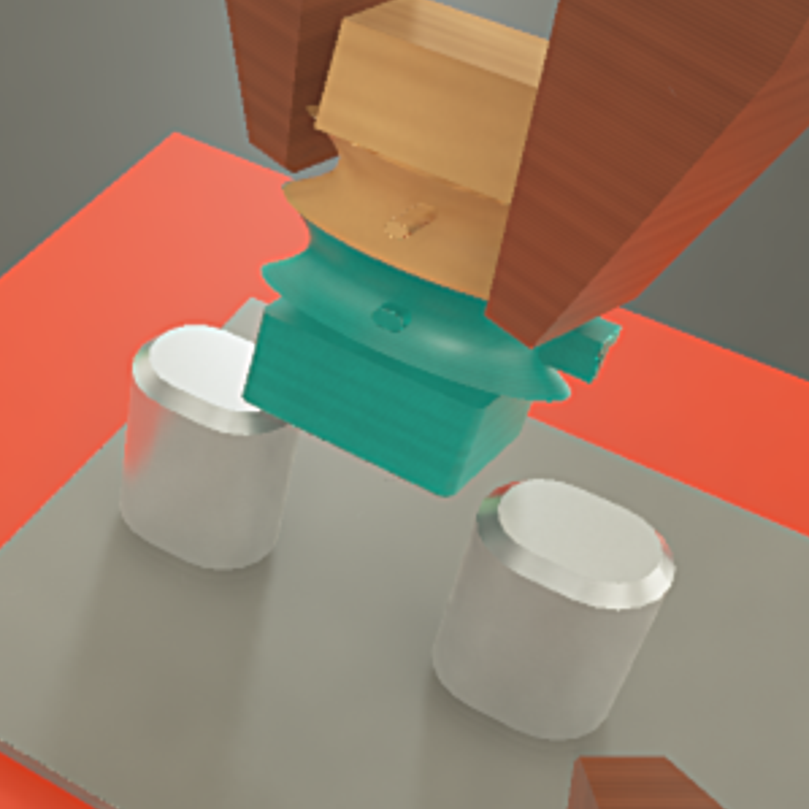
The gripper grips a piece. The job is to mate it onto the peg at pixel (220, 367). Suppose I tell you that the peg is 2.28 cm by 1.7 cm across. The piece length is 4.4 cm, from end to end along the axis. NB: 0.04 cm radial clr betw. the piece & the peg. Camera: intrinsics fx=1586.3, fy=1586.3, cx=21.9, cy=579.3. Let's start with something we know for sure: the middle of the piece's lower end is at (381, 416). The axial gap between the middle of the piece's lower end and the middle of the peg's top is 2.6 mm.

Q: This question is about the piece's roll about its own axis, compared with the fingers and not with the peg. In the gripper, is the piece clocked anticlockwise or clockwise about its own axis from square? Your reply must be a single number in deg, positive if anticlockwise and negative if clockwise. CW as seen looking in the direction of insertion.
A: 18
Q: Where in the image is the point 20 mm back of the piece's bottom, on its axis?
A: (430, 264)
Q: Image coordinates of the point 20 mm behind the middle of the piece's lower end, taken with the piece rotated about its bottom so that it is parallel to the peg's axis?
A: (415, 280)
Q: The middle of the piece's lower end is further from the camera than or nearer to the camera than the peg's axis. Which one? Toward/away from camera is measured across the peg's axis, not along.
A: nearer
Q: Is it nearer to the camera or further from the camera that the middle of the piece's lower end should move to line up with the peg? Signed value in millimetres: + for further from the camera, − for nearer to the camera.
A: 6.9
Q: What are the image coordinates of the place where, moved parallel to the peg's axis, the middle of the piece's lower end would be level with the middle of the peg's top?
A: (376, 432)
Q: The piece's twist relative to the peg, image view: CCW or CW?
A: CW
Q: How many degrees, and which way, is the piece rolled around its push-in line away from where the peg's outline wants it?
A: 3° clockwise.
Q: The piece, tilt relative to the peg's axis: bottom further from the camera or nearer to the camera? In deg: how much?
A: nearer, 12°
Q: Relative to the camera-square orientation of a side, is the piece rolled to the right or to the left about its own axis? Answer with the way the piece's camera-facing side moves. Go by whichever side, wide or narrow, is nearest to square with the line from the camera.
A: left
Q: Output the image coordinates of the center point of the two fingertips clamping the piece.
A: (428, 225)
